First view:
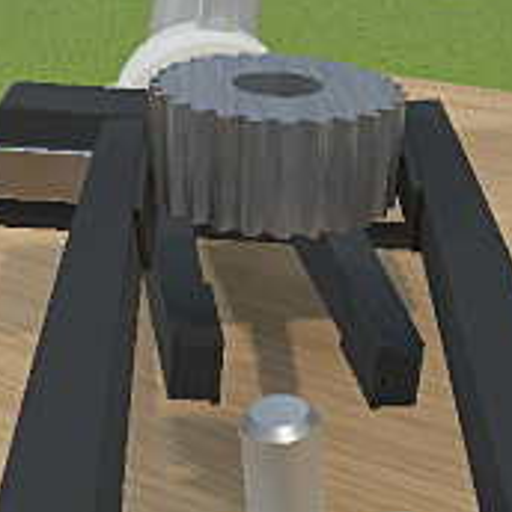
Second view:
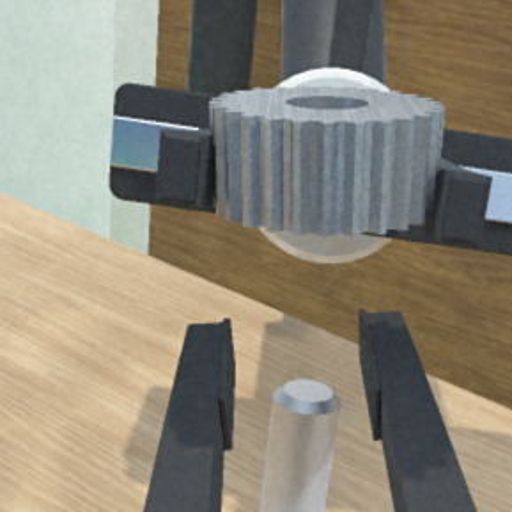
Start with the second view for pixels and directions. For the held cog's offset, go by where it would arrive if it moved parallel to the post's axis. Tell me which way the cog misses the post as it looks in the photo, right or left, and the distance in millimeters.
Left, 1.5 millimeters
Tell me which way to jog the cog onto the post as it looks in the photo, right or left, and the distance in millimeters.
Right, 1.5 millimeters
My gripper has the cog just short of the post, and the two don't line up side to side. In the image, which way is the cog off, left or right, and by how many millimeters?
Left, 1.5 mm
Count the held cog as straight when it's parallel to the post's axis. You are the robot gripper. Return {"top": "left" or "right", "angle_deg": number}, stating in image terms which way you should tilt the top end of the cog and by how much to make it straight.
{"top": "right", "angle_deg": 6}
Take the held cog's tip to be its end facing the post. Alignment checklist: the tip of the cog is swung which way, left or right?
right
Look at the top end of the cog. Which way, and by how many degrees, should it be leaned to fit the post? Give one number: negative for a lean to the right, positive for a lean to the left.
-6°
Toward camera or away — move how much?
5.0 mm away from the camera.
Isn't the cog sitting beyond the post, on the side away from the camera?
No
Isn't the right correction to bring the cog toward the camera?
No
